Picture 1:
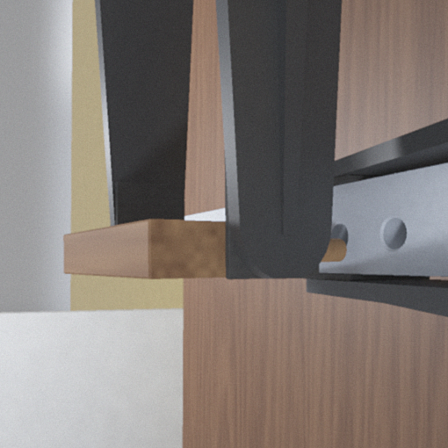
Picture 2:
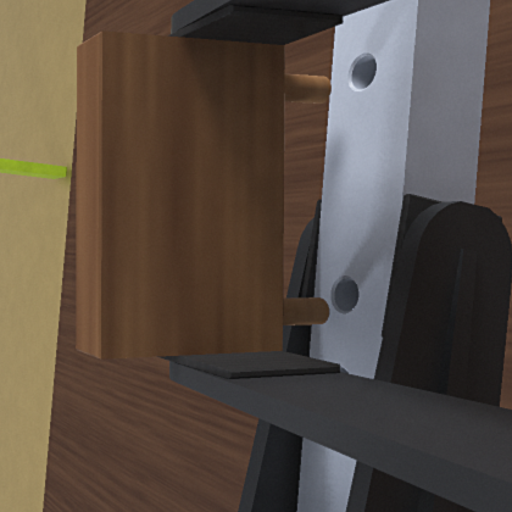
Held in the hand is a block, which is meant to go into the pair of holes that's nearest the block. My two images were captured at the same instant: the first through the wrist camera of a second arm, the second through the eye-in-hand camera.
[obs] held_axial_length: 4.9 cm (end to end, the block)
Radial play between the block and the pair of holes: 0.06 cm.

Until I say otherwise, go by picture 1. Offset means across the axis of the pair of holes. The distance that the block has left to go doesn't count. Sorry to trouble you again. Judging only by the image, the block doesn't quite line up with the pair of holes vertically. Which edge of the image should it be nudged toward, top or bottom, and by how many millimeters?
Top, 2.9 mm

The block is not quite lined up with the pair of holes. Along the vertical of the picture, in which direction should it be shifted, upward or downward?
Upward

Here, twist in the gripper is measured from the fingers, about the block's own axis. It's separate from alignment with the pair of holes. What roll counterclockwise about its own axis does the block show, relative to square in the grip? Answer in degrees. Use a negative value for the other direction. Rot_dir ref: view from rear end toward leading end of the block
0.0

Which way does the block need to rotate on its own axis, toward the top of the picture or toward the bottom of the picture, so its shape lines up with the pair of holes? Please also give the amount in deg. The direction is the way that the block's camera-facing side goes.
0.0 degrees

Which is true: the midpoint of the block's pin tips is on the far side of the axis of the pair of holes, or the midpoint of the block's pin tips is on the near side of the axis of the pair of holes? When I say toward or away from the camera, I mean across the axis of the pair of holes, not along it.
Near side

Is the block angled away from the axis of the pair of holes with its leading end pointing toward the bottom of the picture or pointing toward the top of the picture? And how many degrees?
Down, 0.3 degrees

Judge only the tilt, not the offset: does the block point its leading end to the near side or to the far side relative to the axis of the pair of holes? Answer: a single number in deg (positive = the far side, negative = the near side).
+4.8

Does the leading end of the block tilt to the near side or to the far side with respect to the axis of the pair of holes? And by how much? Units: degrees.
Far side, 4.8 degrees
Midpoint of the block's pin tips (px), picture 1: (280, 251)
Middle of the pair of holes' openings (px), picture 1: (285, 240)
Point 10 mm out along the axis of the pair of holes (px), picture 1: (252, 240)
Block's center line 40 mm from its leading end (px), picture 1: (136, 252)
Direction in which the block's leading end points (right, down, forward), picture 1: [0.90, -0.01, 0.44]
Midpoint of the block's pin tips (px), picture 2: (323, 200)
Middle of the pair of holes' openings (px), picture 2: (353, 183)
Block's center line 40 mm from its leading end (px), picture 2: (135, 197)
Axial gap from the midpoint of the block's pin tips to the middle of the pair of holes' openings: 3.9 mm
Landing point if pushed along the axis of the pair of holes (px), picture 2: (340, 202)
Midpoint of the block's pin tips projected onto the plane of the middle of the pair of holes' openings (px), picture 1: (293, 251)
